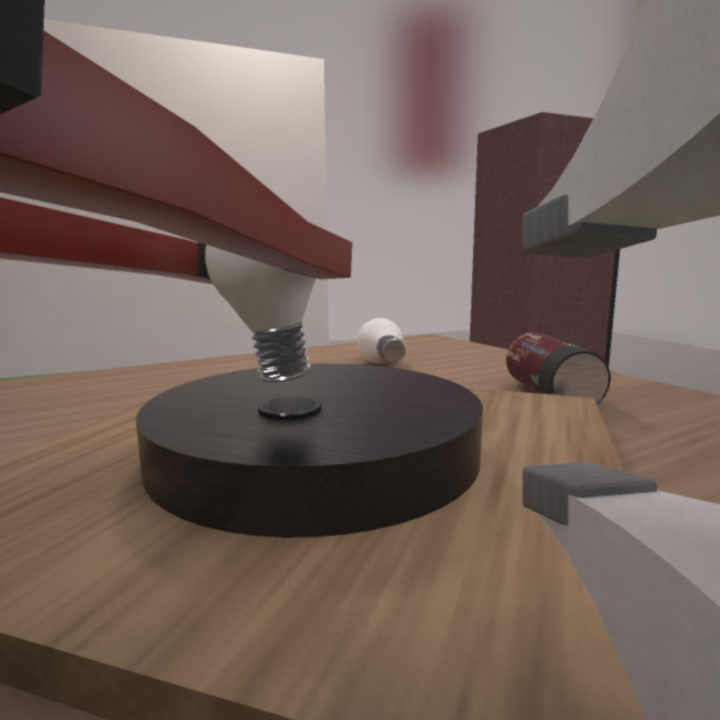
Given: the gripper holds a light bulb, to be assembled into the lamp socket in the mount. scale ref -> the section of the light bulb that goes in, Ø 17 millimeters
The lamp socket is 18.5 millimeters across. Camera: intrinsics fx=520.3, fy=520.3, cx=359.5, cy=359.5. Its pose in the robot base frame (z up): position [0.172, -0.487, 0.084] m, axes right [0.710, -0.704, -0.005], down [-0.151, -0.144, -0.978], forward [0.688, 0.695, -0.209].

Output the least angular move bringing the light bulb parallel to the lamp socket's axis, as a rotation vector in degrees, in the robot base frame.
[2, 9, 0]
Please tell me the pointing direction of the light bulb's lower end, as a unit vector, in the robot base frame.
[0.15, -0.04, -0.99]
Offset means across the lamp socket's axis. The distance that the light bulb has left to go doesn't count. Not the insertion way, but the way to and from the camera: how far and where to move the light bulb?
1.9 mm farther from the camera
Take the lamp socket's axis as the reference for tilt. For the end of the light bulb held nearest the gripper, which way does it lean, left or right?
left
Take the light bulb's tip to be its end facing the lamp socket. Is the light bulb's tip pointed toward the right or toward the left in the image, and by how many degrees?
Toward the right, 8°
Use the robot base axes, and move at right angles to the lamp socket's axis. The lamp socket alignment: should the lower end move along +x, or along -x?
+x
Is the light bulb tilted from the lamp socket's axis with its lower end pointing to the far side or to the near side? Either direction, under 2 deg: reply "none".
Far side
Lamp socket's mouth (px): x=289, y=404
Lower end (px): x=285, y=374
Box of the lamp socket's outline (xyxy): [261, 396, 317, 412]
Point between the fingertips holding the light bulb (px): x=278, y=265
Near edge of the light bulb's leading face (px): x=285, y=381
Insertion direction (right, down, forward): [0.01, 0.98, 0.21]
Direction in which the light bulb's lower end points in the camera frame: [0.14, 0.95, 0.28]
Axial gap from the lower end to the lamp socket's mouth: 10.9 mm
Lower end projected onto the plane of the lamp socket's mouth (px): x=286, y=406
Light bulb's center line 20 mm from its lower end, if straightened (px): x=283, y=312
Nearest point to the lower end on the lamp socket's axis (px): x=288, y=372
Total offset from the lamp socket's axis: 2.2 mm
